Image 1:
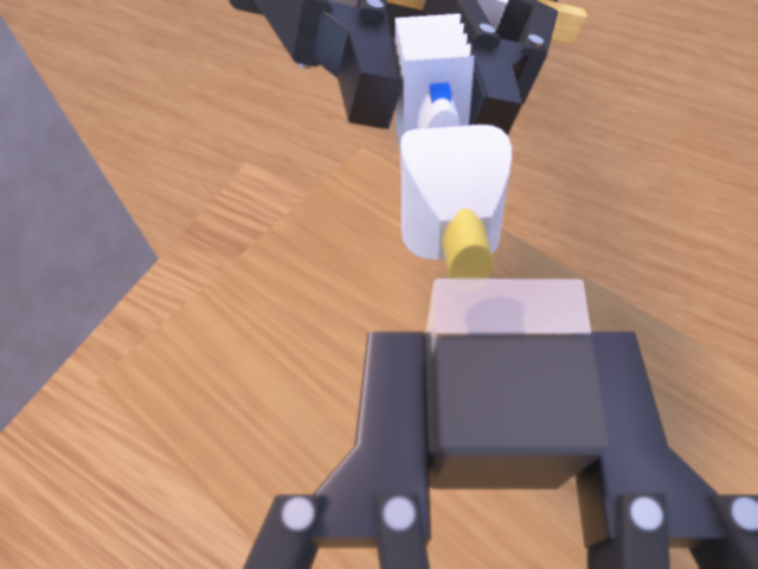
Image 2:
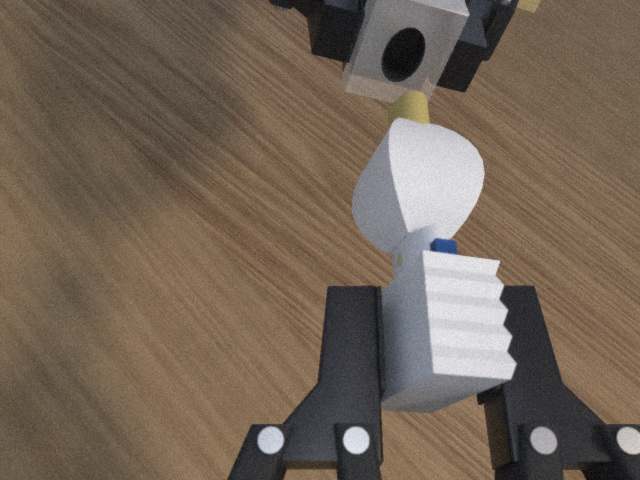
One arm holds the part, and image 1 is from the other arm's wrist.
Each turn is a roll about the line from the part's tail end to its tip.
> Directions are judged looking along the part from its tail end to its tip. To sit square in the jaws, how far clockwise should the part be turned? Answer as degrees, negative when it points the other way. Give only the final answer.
-17
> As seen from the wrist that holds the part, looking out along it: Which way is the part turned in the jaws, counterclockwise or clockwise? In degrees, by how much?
clockwise, 17°
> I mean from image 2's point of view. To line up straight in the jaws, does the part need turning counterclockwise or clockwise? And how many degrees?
counterclockwise, 17°
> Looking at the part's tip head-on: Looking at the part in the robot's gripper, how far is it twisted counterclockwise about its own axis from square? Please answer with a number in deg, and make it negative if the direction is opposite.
17
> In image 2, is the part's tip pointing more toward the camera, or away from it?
away
